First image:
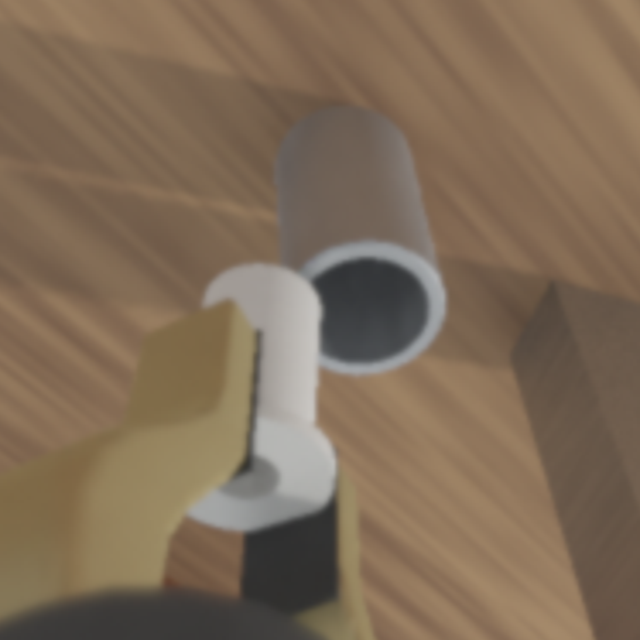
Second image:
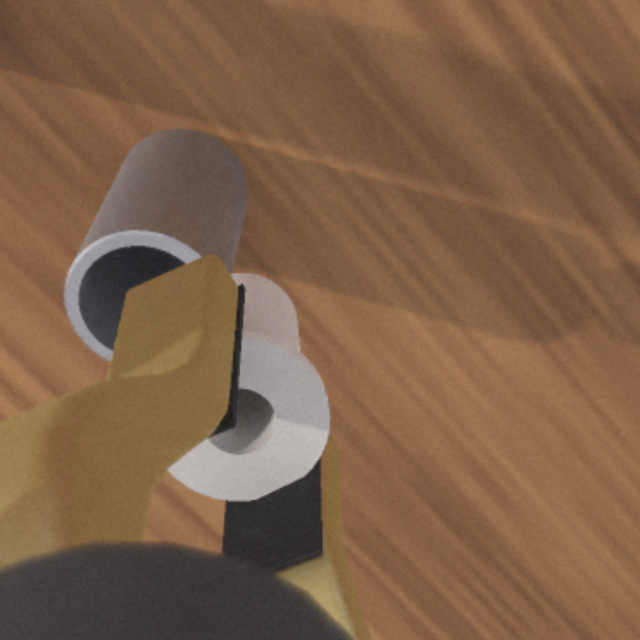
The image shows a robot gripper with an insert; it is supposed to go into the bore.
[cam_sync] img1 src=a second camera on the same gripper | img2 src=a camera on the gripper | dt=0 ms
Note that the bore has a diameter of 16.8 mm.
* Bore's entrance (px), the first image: [363, 312]
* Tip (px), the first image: [261, 308]
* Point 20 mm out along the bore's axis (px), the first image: [378, 418]
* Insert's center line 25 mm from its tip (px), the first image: [245, 465]
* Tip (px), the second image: [241, 325]
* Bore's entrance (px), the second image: [143, 304]
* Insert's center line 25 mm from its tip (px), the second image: [239, 415]
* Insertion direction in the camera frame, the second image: [0.05, -0.45, 0.89]
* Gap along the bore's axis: 1 mm
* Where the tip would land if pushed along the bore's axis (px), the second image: [242, 320]
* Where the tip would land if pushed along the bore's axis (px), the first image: [261, 302]
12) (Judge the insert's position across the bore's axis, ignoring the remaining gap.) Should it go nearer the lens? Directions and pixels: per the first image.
No
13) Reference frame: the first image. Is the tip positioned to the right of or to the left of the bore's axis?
Left
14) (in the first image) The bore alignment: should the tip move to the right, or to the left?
Right
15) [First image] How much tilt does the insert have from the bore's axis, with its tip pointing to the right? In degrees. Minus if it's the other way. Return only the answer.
5
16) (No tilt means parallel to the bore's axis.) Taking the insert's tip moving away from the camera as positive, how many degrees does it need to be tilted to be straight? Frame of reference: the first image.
7°
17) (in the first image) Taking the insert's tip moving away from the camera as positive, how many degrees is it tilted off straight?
-7°
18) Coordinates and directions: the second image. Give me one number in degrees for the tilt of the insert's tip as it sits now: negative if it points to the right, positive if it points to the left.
+3°
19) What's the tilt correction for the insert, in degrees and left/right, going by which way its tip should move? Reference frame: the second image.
3° right
